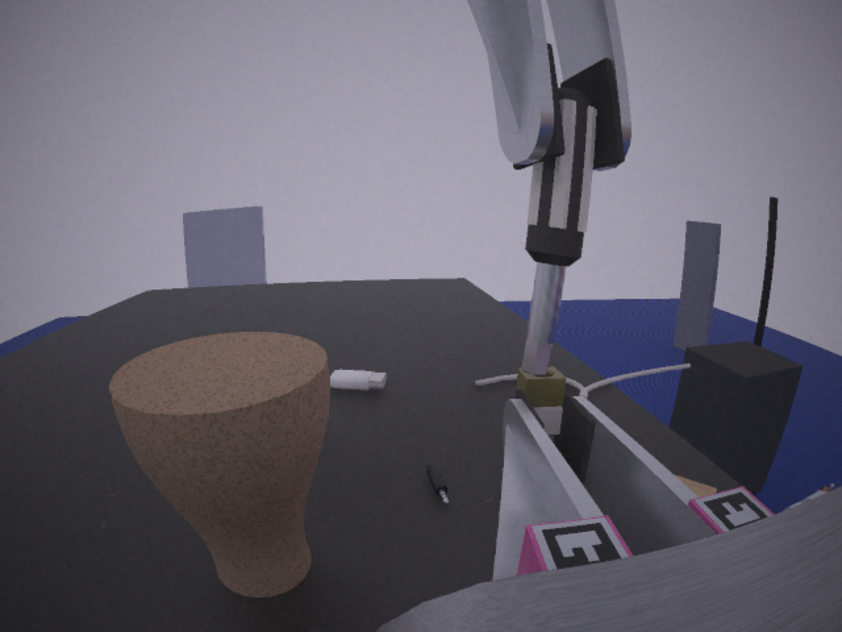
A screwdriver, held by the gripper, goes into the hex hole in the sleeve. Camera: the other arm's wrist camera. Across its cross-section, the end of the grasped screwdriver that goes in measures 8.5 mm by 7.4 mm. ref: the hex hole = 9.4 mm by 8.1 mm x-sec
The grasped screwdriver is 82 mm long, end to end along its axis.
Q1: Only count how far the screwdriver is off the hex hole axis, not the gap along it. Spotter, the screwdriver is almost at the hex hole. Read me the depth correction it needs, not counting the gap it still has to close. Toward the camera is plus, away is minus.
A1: -33.5 mm
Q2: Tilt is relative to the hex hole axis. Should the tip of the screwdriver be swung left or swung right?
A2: It should be swung right.
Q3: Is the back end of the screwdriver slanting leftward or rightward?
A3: It slants rightward.
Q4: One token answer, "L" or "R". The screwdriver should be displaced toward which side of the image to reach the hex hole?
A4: R
